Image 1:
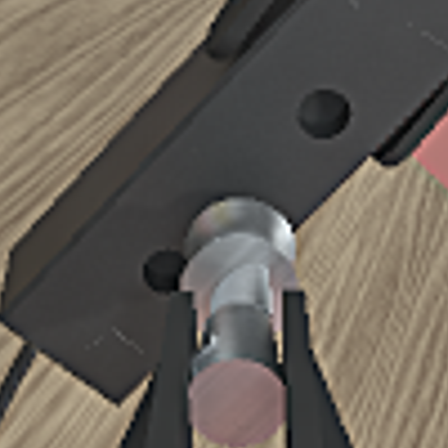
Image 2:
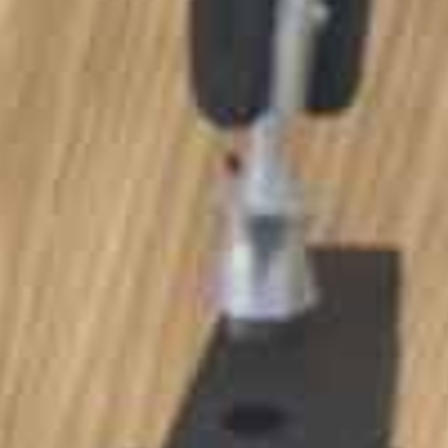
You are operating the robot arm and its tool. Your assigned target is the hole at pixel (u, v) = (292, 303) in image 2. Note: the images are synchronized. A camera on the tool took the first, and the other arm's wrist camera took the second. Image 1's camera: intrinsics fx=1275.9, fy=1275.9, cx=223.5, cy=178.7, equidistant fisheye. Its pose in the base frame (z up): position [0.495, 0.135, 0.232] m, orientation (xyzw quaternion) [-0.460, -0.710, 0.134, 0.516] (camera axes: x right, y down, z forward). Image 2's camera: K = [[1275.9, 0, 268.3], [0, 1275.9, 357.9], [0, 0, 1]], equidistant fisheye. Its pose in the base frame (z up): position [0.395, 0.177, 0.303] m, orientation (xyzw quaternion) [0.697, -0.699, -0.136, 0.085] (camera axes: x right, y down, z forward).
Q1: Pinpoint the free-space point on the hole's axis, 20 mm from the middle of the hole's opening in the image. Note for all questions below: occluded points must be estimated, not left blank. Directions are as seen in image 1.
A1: (170, 347)
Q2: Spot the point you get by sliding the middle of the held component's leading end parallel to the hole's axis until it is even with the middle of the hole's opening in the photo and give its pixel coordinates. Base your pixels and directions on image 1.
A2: (240, 229)
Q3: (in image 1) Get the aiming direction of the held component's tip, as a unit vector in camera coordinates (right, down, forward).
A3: [0.02, -0.35, 0.94]
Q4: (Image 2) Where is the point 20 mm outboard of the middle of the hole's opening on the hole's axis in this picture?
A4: (289, 158)
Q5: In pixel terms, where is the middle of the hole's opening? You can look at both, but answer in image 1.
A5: (168, 272)
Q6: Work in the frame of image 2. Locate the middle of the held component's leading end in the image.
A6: (254, 331)
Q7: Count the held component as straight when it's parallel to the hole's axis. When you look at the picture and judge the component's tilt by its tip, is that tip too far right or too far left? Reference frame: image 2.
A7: The tip is too far left.
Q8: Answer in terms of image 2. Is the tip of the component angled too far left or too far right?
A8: Too far left
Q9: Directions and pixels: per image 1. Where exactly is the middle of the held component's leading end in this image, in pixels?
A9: (240, 233)
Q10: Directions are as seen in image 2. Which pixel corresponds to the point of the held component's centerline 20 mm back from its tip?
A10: (265, 178)
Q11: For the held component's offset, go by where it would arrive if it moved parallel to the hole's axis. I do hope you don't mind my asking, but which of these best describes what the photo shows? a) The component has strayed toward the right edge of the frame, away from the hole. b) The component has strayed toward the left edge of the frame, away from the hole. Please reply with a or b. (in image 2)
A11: b
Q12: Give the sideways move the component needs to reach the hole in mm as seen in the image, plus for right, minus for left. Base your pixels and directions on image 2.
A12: +5 mm
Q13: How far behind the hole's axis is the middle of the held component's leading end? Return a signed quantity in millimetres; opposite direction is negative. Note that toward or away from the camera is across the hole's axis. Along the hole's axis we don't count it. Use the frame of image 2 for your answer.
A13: -11
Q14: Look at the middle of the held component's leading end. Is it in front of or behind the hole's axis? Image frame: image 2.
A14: in front
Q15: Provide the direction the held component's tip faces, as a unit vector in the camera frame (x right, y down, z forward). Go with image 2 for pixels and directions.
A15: [-0.07, 0.89, 0.46]
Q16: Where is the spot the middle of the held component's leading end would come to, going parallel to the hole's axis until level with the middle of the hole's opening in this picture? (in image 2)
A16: (255, 340)
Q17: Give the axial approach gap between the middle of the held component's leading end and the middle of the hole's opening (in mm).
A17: 1
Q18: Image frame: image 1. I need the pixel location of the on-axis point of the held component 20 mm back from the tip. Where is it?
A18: (239, 298)
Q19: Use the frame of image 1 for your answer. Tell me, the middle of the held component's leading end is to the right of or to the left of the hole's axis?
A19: right
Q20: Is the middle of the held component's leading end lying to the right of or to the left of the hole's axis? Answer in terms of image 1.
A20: right
